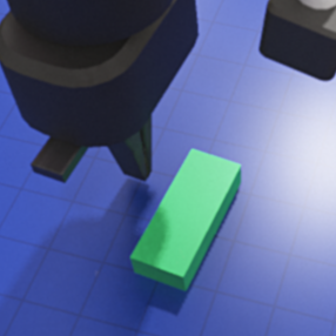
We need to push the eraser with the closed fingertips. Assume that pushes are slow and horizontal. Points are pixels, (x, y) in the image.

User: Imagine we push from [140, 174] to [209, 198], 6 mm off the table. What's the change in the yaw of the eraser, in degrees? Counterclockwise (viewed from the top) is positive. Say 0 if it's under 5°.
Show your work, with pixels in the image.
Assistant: In the image, it goes mostly right.
The center of mass is at [189, 217].
The push's line passes above the center of mass.
Pushing right, above the center of mass, turns it clockwise.
Answer: -34
